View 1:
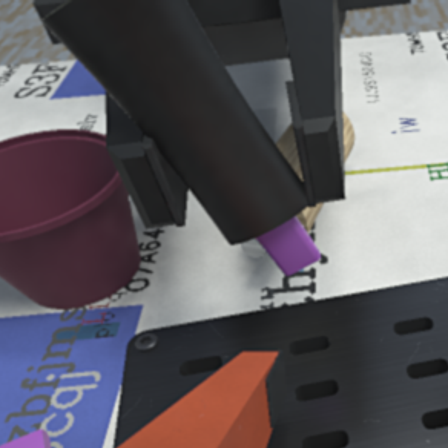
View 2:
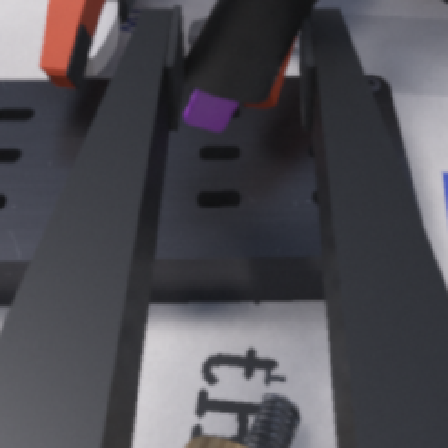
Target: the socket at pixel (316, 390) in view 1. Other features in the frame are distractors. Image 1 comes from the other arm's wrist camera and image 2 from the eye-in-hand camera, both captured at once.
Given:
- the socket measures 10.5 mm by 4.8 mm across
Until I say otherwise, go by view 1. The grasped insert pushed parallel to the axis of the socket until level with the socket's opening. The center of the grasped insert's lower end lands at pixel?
[319, 340]

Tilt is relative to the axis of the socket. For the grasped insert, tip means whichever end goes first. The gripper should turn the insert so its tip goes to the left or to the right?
So the tip goes to the left.

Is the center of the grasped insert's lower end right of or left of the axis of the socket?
Right

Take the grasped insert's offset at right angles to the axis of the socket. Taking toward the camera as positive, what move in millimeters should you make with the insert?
15.3 mm

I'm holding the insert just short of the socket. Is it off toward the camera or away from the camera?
It's off away from the camera.

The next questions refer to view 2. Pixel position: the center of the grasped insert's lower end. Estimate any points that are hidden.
[203, 122]

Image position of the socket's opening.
[219, 152]

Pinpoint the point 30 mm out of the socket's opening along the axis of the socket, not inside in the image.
[216, 57]

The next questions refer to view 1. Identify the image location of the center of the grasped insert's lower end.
[302, 264]

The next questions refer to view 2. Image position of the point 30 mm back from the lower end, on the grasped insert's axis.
[254, 24]

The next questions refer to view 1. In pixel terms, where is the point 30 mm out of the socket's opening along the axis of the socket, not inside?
[293, 297]

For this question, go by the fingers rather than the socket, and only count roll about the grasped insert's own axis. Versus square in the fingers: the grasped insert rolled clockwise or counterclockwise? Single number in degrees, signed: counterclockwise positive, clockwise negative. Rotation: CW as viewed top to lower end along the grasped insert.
-1

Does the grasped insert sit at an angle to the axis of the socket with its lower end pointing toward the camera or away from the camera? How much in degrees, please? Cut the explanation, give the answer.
Toward, 6 degrees

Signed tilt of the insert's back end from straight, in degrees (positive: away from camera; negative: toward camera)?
+6°

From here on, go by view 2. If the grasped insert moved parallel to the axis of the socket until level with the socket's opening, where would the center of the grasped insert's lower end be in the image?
[207, 202]

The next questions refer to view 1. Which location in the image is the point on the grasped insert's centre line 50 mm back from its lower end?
[124, 20]

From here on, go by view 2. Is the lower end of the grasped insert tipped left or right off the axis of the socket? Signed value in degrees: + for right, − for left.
-21

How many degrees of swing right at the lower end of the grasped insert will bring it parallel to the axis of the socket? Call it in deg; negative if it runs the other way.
21

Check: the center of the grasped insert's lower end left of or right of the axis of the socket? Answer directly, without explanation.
Left

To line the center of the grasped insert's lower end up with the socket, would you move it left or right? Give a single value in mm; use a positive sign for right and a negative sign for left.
3.4
